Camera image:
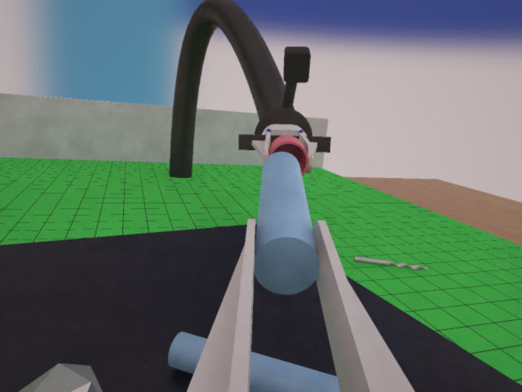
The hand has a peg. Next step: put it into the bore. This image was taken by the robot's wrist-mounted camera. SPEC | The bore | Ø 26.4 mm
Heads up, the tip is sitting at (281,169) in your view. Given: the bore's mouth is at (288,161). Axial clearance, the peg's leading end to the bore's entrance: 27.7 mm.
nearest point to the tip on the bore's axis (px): (289,168)
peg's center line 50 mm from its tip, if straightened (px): (282,186)
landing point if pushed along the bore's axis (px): (280,163)
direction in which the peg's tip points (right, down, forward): [0.03, -0.37, 0.93]
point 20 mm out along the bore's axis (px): (289,166)
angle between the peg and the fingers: 2°

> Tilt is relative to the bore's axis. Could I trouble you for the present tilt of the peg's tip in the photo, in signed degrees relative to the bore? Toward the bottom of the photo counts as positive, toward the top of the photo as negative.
-8°

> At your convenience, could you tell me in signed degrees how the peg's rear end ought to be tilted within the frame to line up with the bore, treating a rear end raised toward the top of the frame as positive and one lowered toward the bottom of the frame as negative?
+8°

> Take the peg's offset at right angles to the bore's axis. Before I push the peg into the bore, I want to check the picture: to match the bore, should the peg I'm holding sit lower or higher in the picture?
higher

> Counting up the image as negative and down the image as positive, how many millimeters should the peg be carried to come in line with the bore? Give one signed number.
-1 mm
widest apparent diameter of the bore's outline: 36 px
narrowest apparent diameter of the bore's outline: 35 px
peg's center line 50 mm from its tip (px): (282,197)
